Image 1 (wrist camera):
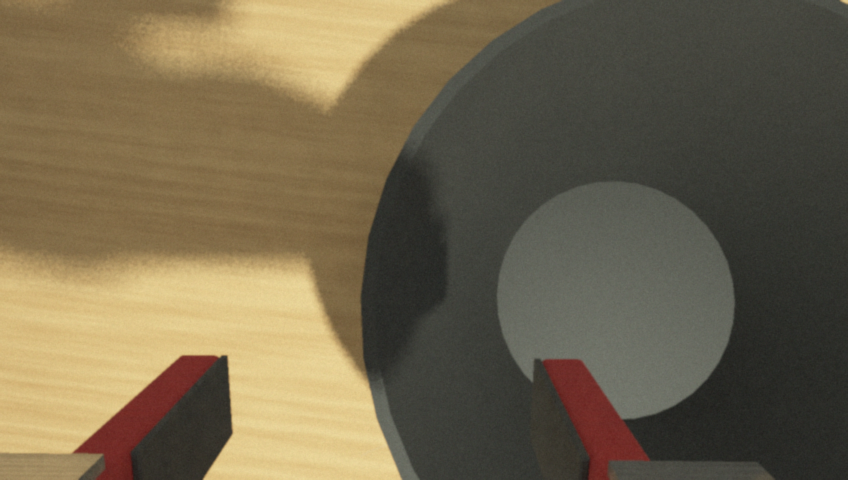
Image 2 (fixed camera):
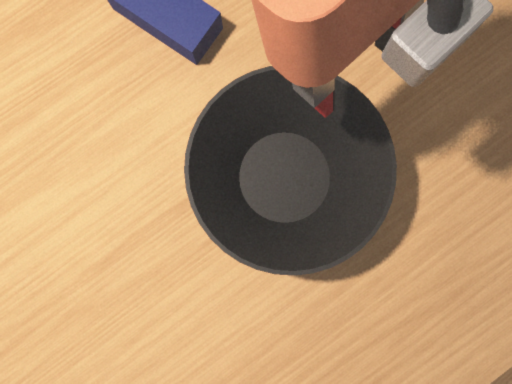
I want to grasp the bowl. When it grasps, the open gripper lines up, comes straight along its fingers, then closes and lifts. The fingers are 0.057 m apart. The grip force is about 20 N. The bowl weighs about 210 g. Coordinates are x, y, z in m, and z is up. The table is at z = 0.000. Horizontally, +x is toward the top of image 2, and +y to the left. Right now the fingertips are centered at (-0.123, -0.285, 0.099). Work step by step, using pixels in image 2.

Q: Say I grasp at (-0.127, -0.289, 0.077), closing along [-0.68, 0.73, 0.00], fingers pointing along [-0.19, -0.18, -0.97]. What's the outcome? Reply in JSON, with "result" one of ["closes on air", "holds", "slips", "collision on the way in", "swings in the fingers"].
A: Open fingertips: (327, 115) and (379, 68)
Their height above the table: 0.077 m
Way in: clear.
Between the pads: nothing. They close 0.005 m short of it.
Answer: {"result": "closes on air"}
